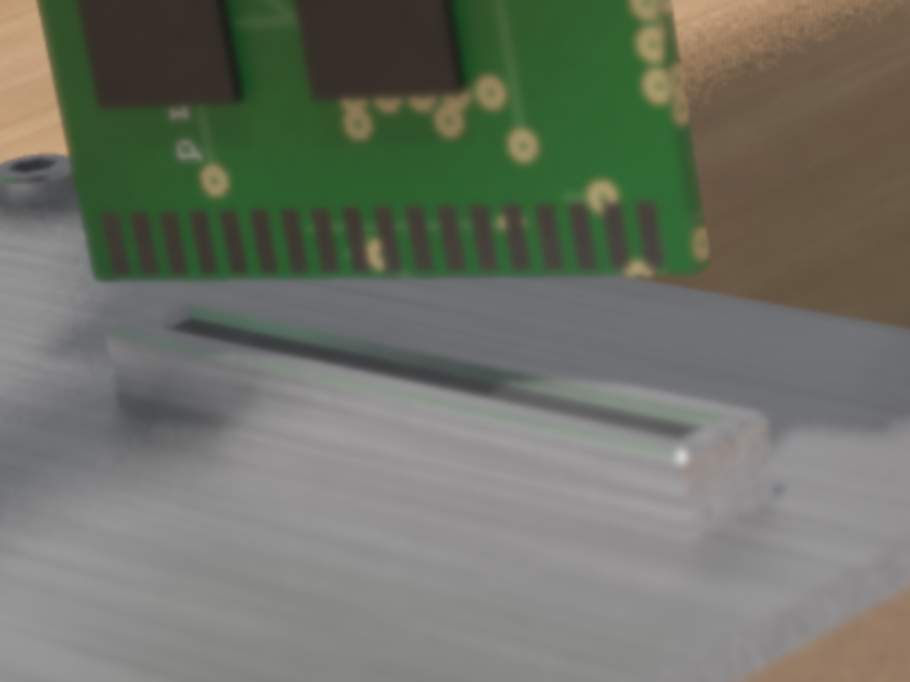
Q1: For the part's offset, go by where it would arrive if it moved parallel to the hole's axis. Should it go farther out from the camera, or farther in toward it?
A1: Farther out from the camera, 0.9 mm.
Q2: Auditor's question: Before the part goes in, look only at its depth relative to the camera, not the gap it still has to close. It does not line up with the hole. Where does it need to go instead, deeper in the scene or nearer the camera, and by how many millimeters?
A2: Deeper in the scene, 0.9 mm
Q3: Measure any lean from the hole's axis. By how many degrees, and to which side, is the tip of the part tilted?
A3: 3.3° to the right
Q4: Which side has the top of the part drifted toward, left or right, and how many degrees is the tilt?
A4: Left, 3.3°
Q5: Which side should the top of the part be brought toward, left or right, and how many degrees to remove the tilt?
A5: Right, 3.3°
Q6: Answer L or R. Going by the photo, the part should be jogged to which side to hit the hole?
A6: R
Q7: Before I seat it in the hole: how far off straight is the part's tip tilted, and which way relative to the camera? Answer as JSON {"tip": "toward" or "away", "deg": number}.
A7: {"tip": "toward", "deg": 3.6}
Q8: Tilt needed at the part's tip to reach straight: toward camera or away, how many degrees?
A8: Away, 3.6°
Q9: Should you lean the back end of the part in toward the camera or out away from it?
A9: toward
